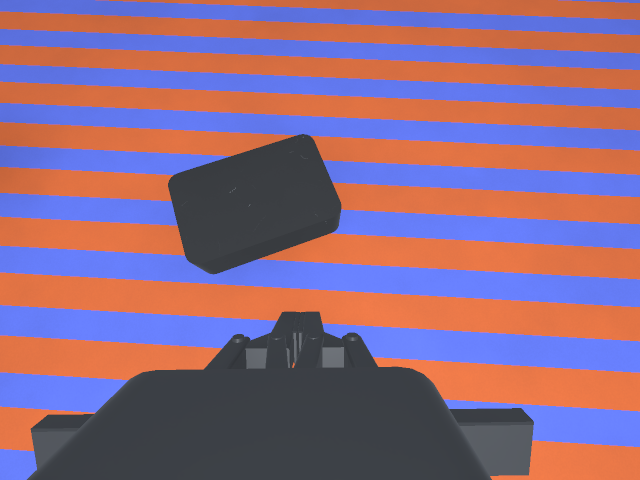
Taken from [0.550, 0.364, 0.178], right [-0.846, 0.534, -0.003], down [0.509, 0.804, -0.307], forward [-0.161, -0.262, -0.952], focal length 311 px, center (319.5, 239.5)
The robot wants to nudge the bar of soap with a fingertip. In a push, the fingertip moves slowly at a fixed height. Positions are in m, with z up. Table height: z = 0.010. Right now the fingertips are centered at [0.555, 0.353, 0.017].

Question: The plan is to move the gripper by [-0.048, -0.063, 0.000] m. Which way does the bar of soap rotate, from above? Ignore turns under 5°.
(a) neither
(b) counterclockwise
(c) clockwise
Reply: b
